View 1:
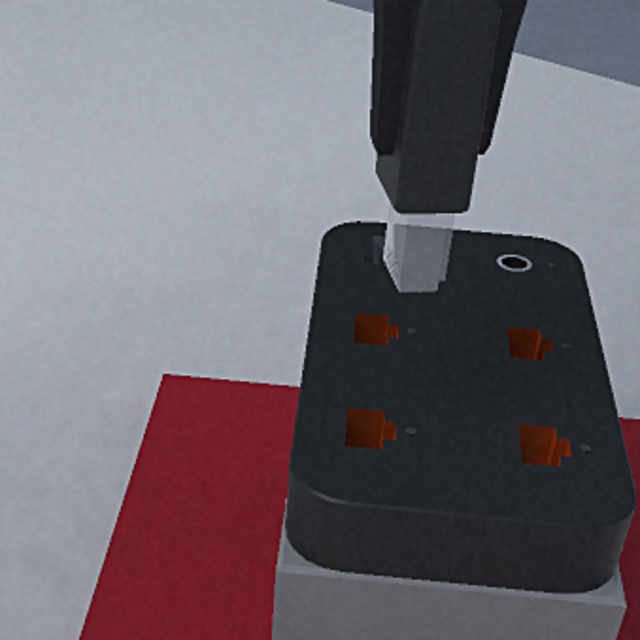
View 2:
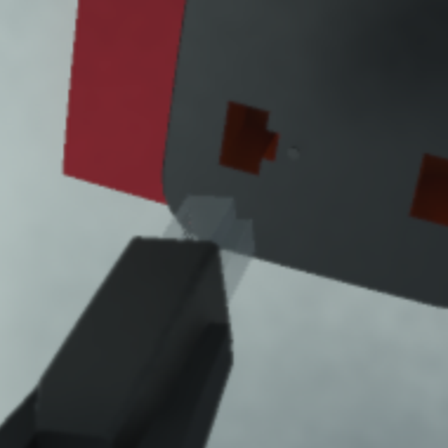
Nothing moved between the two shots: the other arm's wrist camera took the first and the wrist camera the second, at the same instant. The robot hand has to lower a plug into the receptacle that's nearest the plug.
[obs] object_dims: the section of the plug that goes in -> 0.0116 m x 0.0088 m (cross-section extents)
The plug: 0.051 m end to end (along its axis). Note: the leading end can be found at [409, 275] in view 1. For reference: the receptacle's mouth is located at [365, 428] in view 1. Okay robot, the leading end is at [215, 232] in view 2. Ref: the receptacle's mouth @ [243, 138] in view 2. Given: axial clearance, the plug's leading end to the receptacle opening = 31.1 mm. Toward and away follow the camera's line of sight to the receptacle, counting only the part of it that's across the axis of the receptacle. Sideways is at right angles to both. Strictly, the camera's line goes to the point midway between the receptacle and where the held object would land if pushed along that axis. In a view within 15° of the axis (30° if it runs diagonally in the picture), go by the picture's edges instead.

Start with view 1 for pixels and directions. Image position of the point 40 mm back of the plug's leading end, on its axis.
[441, 35]
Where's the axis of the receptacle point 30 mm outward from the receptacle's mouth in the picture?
[382, 284]
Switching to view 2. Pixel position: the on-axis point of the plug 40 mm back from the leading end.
[117, 410]
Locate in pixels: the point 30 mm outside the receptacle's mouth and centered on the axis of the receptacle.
[186, 232]
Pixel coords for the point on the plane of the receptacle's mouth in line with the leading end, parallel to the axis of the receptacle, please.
[272, 134]
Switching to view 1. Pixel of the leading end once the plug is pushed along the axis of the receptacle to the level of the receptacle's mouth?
[389, 423]
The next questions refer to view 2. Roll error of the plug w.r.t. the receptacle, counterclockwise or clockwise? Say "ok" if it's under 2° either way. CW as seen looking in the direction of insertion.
Counterclockwise
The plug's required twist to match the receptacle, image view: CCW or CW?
CW
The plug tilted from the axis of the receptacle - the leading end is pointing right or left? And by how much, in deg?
0°
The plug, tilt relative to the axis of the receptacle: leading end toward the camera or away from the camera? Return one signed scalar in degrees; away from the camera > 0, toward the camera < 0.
0
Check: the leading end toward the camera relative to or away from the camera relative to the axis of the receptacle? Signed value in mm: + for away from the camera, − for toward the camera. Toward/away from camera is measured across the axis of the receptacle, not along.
-3.5
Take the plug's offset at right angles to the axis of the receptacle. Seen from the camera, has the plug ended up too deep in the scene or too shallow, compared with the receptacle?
Too shallow
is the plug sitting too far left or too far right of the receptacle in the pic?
too far right
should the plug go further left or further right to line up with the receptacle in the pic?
further left
